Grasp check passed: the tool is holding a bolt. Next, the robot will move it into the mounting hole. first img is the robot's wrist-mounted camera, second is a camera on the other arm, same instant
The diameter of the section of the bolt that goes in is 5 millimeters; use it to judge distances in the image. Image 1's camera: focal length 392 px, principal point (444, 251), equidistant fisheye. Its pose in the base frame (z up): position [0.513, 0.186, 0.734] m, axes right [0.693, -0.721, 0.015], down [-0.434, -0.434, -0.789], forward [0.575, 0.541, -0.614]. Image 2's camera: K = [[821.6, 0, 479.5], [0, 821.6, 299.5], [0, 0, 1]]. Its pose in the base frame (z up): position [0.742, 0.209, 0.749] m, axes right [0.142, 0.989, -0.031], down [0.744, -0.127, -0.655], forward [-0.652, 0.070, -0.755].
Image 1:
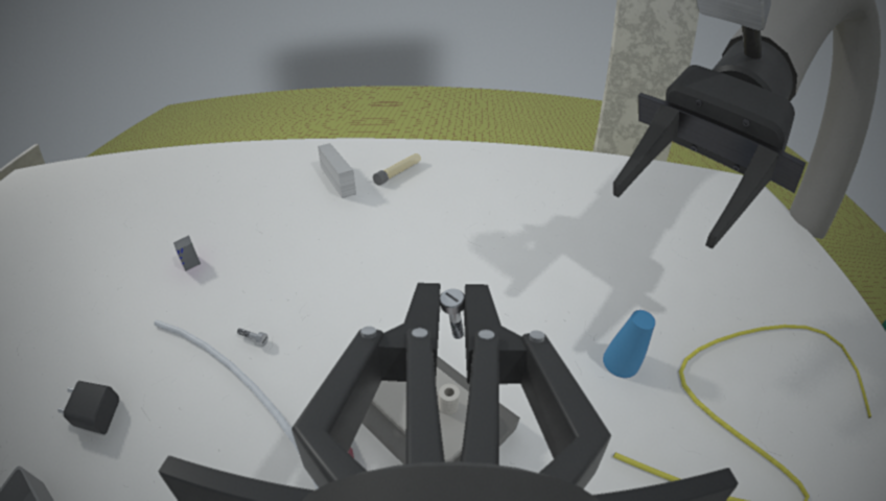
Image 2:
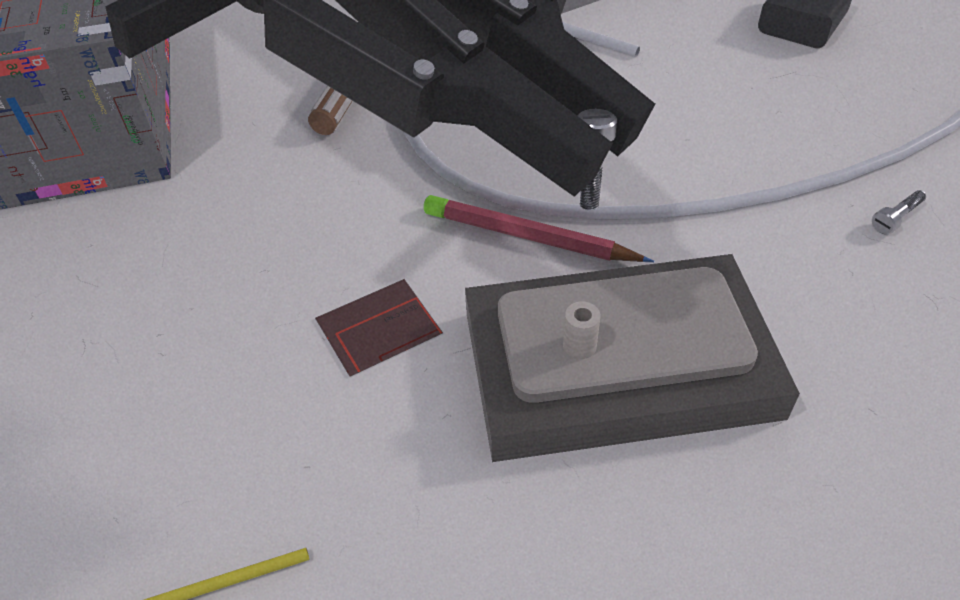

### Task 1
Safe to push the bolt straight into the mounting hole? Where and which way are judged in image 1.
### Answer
Not yet. Swing the bolt's top 8 deg to the right and 5 deg further from the camera, pivoting on its lower end. Move the bolt 2.6 mm to the left. Then slide it straight in.
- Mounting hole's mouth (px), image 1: (449, 392)
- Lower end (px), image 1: (458, 334)
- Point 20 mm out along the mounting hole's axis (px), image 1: (450, 369)
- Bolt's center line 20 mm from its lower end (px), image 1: (453, 304)
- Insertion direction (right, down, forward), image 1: [-0.01, 0.79, 0.61]
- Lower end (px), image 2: (589, 205)
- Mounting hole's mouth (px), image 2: (582, 314)
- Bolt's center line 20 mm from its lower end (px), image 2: (595, 134)
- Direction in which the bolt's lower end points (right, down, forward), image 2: [0.01, 0.77, 0.64]
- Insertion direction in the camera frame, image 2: [0.03, 0.66, 0.75]
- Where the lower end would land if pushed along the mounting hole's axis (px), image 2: (578, 320)
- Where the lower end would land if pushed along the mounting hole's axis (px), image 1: (454, 391)

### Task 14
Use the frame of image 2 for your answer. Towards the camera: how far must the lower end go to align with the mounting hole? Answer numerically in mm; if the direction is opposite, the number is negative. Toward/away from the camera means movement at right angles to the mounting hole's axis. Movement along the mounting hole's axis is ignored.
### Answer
-2.4

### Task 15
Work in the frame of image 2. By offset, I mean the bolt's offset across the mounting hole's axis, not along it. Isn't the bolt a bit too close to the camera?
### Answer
Yes

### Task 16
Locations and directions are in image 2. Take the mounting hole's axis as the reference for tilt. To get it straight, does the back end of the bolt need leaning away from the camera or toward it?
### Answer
Toward the camera

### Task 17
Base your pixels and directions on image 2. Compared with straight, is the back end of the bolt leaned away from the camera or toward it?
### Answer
Away from the camera
